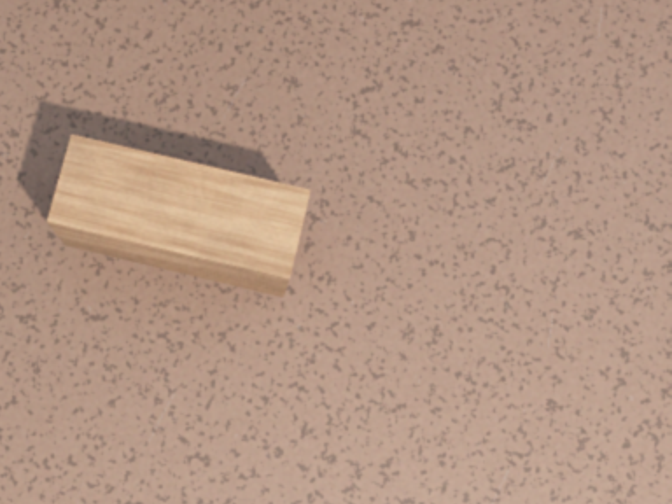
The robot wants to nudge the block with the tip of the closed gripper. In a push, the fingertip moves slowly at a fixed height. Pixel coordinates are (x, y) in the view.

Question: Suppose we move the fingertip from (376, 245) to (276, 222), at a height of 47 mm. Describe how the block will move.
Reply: It slides along with almost no turn.
